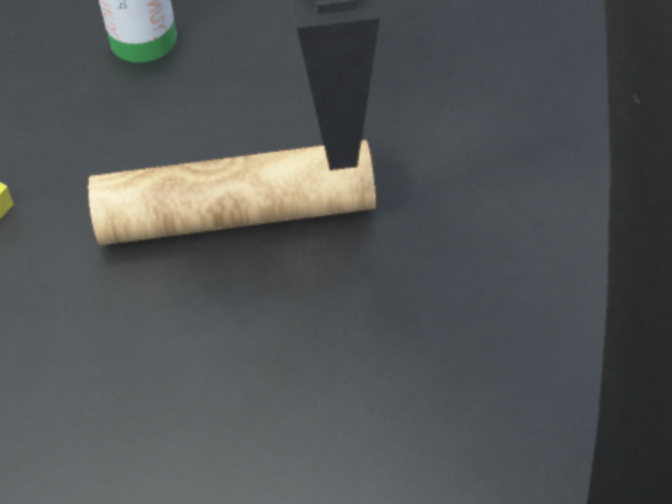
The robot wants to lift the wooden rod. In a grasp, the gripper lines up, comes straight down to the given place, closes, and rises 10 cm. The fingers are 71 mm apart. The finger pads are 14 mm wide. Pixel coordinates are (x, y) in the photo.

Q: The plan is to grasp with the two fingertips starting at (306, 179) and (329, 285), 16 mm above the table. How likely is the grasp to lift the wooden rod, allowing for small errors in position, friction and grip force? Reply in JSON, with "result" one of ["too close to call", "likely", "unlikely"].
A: {"result": "unlikely"}
